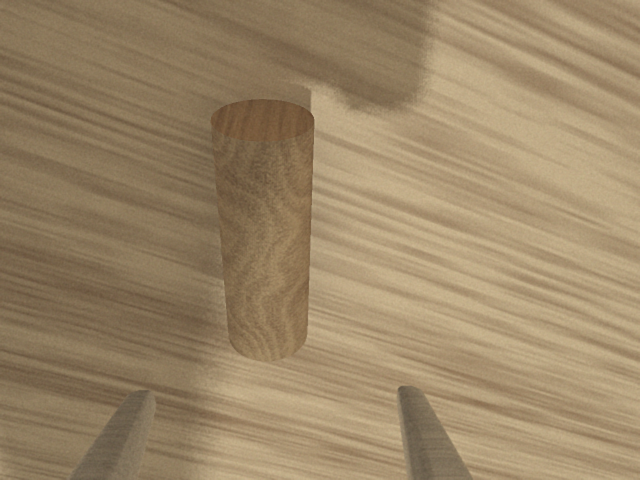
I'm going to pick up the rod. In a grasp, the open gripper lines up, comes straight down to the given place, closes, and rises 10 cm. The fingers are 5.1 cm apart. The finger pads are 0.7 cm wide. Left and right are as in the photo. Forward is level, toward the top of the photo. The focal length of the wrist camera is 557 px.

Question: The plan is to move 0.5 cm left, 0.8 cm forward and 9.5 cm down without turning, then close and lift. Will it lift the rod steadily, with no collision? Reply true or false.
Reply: true

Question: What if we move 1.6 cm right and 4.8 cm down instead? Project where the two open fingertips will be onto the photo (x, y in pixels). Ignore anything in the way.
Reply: (251, 257) and (432, 254)

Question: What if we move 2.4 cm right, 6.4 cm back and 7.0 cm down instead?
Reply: (289, 355) and (423, 353)
